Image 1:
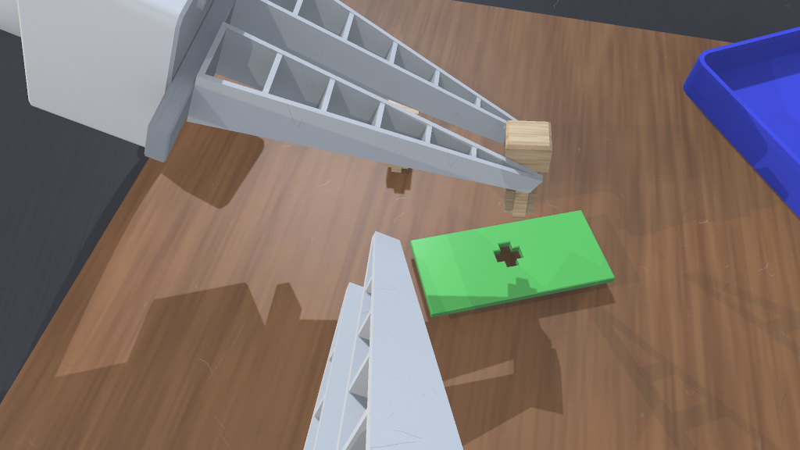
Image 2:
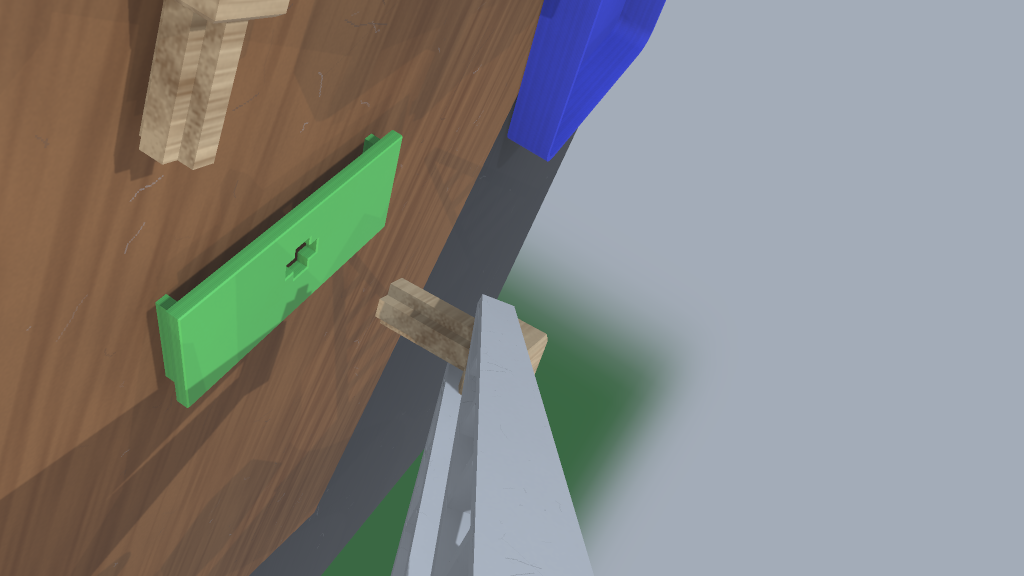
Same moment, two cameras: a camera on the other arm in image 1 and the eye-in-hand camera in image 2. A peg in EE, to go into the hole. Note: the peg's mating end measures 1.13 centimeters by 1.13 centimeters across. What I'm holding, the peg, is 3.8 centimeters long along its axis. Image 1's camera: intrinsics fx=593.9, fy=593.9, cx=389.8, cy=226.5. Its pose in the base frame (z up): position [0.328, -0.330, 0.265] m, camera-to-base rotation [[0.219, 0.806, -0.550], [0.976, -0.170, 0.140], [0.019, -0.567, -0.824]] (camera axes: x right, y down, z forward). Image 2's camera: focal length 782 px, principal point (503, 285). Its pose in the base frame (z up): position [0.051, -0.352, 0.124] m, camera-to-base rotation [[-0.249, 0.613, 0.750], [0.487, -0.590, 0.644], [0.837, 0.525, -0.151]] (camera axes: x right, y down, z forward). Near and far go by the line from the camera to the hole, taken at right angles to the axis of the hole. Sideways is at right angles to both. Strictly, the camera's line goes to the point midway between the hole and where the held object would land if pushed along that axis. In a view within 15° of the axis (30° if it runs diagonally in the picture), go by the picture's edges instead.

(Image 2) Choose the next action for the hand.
Tilt the peg's rear end 3.1° down in the image and 9.1° away from the camera, pivoting on its tip. Roll it 20.8° counterclockwise, as seen from its rear end. Move the peg 3.3 mm down in the image and 3.7 mm away from the camera. Then push it straight in.
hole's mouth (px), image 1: (508, 254)
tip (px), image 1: (518, 209)
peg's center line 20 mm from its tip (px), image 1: (523, 171)
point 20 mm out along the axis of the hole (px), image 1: (518, 228)
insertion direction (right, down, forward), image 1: [-0.02, 0.57, 0.82]
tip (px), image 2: (391, 300)
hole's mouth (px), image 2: (302, 258)
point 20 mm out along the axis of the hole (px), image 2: (366, 300)
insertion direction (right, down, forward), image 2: [-0.84, -0.53, 0.15]
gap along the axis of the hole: 26.1 mm
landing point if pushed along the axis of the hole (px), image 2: (305, 244)
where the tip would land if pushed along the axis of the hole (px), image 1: (506, 244)

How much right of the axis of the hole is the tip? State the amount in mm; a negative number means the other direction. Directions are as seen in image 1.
-2.3
